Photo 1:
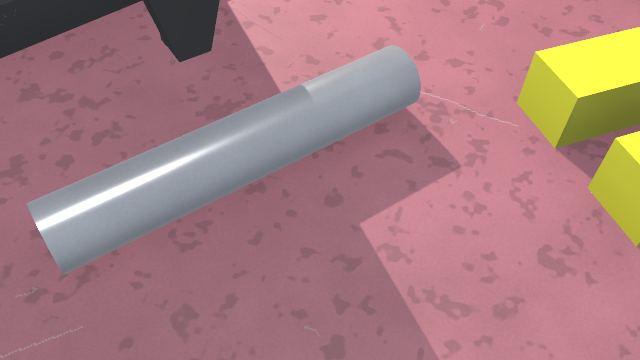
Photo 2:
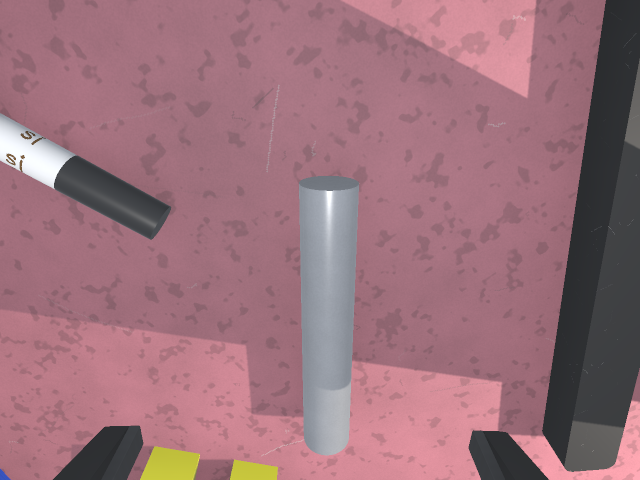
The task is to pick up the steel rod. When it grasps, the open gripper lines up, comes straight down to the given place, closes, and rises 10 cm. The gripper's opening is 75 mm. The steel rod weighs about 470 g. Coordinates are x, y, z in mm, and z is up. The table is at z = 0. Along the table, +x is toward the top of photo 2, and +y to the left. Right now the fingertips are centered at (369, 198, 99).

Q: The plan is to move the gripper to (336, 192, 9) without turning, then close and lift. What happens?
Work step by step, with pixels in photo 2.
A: Open fingertips: (243, 325) and (403, 328)
Their height above the table: 9 mm
Way in: clear.
The fingers overlap it by 14 mm from their tips.
Width at the pads: 23 mm
Once gripped, the pads press on it head-on.
Weight: about 470 g
Center of mass: (327, 327), 2 mm horizontally from the middle of where it's gripped
The pads can hold that.
Answer: It's held firmly, and lifts cleanly.

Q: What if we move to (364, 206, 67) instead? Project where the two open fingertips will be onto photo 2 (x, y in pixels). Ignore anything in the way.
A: (159, 358) and (402, 362)

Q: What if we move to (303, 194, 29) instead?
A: (238, 412) and (403, 414)

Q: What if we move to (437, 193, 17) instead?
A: (216, 99) and (427, 105)

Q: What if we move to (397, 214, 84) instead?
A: (80, 294) and (398, 300)
